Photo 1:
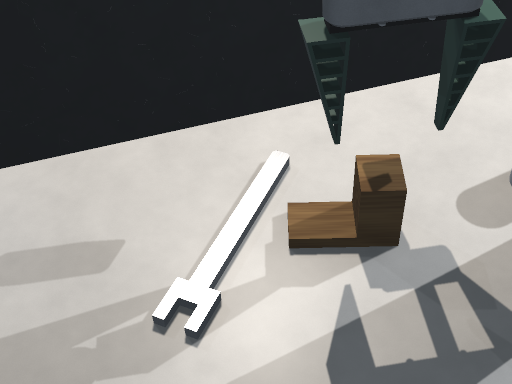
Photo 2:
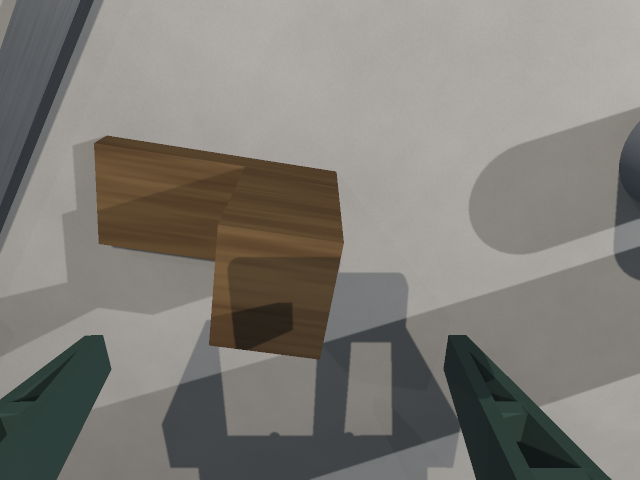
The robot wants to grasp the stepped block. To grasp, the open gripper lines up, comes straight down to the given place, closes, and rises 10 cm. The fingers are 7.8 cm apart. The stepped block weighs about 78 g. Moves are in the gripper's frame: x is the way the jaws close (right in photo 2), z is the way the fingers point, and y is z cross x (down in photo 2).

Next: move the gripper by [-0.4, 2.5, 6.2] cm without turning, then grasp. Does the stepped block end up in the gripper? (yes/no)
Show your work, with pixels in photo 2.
Open fingertips: [177, 296] and [387, 296]
Their height above the table: 3.9 cm
Way in: clear.
The fingers overlap it by 2.8 cm from their tips.
Width at the pads: 3.6 cm
Once gripped, the pads press on it head-on.
Weight: about 78 g
Center of mass: [254, 236], 2.1 cm horizontally from the middle of where it's gripped
The pads can hold that.
Answer: yes
